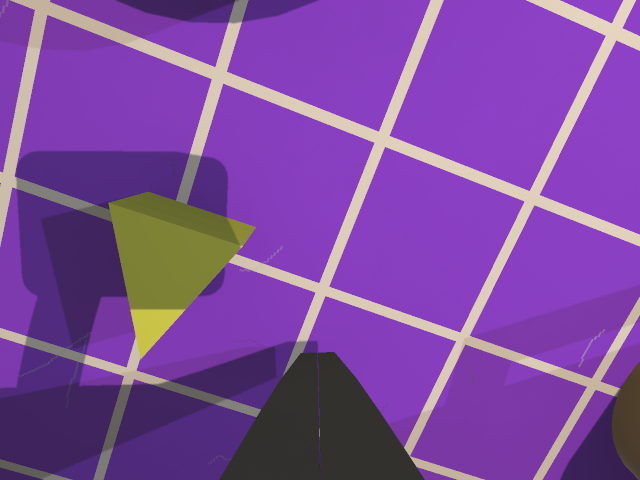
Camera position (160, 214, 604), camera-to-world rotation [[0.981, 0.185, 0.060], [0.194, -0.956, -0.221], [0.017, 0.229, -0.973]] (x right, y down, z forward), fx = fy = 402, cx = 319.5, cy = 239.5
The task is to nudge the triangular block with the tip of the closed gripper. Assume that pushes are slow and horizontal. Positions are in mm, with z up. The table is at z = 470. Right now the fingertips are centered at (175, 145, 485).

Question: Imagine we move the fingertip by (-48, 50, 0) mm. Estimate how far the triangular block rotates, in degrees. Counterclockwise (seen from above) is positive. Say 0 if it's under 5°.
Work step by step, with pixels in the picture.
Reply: The push goes from (318, 367) to (191, 189).
In the picture, it goes mostly up.
The center of mass is at (179, 258).
The push's line passes right of the center of mass.
Pushing up, right of the center of mass, turns it counterclockwise.
Answer: 61

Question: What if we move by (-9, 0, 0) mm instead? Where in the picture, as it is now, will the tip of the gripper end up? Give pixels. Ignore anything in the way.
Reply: (291, 362)
